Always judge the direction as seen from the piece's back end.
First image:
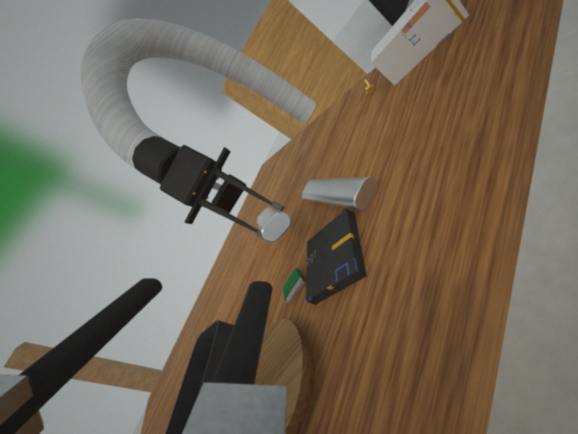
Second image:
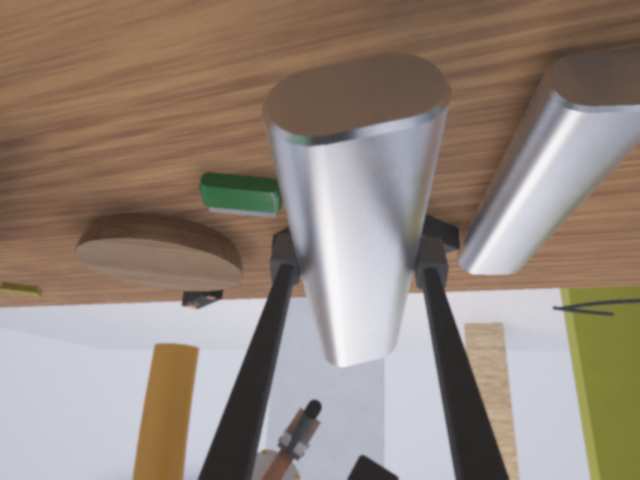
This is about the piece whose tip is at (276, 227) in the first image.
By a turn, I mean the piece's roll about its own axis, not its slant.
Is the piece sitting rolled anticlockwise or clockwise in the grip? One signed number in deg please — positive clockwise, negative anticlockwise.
-15.4
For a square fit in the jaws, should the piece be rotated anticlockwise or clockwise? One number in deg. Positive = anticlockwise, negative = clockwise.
-15.4
